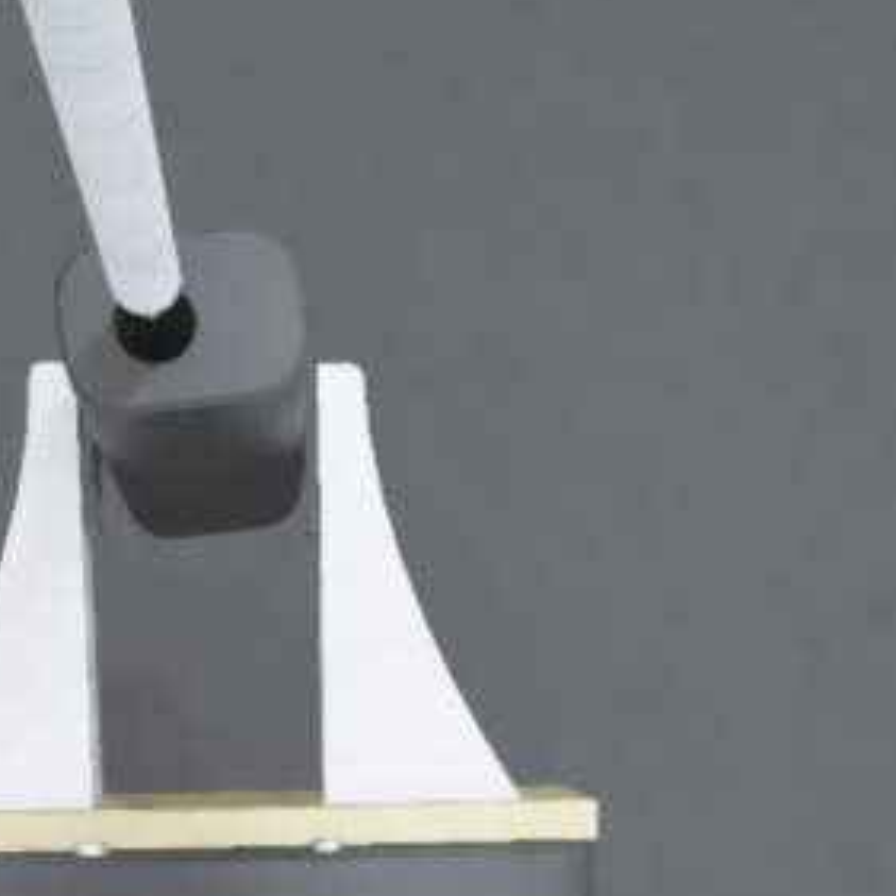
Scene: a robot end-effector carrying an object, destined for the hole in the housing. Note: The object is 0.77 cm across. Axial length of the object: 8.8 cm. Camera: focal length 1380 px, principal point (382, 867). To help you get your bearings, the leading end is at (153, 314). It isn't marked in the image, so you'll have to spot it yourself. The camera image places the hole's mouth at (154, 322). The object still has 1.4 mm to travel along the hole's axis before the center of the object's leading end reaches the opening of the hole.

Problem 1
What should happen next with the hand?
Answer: It's lined up and straight, so guide it straight in.

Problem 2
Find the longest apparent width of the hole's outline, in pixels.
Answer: 85 px

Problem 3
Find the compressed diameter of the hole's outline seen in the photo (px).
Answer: 82 px

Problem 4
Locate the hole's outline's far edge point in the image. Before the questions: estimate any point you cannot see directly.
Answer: (144, 281)

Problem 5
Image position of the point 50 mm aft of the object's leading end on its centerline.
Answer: (93, 72)

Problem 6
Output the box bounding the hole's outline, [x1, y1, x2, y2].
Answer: [112, 280, 197, 364]

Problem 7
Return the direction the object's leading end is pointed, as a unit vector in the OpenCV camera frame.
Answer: [-0.07, 0.00, 1.00]

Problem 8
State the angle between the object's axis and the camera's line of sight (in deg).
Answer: 22°

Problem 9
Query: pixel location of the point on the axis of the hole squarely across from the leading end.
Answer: (153, 318)

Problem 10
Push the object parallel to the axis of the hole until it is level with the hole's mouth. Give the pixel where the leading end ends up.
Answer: (154, 318)
